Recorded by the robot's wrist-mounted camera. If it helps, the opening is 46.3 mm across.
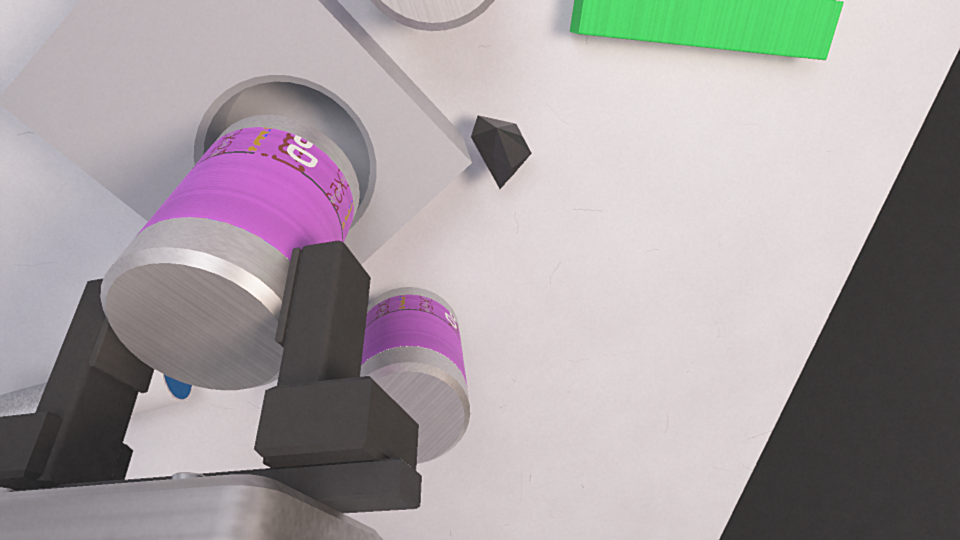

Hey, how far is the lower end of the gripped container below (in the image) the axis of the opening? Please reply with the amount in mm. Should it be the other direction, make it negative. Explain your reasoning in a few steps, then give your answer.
Leading end at [288, 179], opening at [286, 166]
Gap along the axis ≈ 11.3 mm
Pushed straight in, it lands at [295, 168]
Its miss has a component of 1.9 px down in the image
Scale that way ≈ 3.49 px/mm
Offset = 1.9 / 3.49 = 0.5 mm
Answer: 0.5

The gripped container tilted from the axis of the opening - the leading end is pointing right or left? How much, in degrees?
Right, 10°

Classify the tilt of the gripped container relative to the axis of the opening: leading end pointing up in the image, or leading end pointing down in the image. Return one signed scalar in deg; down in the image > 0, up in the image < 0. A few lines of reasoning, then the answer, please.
Leading end at [288, 179]
50 mm back along its center line: [212, 306]
If it were straight, that would be at [242, 248]
The difference has a component of 62.3 px down in the image
At about 4.6 px/mm, that's 62.3 / 4.6 = 13.5 mm
Its rear end leans asin(13.5 / 50) = 16° that way, so its leading end points up in the image
Answer: -16
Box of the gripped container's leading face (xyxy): [222, 118, 353, 232]
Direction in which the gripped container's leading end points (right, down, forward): [0.08, -0.64, 0.77]
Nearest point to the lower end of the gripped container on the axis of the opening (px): [279, 177]
